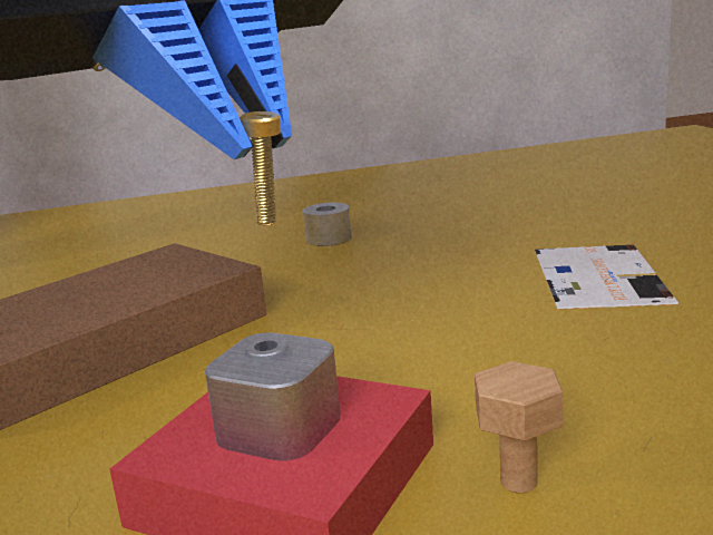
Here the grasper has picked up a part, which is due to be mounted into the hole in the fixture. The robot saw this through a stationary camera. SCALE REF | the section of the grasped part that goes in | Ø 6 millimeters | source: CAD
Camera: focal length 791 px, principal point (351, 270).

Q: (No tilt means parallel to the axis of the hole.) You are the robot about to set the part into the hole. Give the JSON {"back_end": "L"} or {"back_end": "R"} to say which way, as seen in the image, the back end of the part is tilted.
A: {"back_end": "R"}

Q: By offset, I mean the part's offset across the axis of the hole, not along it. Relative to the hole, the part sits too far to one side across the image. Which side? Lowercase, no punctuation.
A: right

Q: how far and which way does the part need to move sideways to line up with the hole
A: 5 mm left

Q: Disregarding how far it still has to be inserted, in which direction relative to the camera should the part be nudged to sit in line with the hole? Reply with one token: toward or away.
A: toward

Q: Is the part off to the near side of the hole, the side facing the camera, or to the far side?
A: far

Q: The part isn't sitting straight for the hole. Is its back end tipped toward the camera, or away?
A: Toward
